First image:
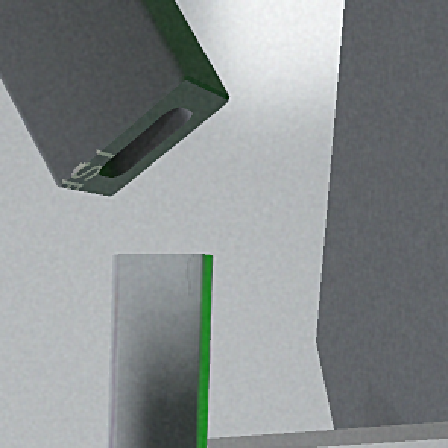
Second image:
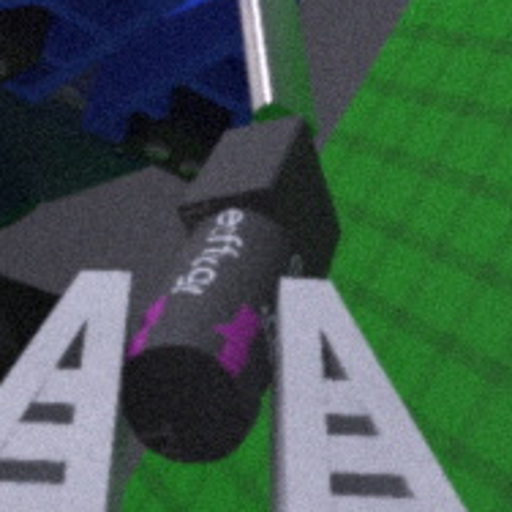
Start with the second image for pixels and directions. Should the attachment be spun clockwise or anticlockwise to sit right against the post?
anticlockwise

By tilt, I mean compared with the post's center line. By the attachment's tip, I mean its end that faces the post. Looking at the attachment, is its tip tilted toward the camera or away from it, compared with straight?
away

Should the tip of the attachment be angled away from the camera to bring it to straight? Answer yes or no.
no

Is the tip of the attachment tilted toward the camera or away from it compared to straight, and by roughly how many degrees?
Away from the camera, 27°

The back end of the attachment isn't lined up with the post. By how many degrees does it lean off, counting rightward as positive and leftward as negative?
-14°

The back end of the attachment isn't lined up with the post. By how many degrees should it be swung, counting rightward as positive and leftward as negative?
+14°

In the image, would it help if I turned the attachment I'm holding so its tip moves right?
No

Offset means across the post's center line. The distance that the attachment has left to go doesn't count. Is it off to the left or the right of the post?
left

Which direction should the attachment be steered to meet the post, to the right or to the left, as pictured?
It should be steered to the right.

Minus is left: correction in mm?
1.3 mm

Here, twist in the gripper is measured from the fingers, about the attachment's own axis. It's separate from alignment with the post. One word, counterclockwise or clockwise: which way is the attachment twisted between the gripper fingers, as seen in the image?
counterclockwise

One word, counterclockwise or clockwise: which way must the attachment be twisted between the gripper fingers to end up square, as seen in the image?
clockwise

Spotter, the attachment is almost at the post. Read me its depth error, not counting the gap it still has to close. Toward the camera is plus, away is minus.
+1.6 mm

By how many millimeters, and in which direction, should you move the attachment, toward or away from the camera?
1.6 mm away from the camera

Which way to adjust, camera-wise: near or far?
Far.
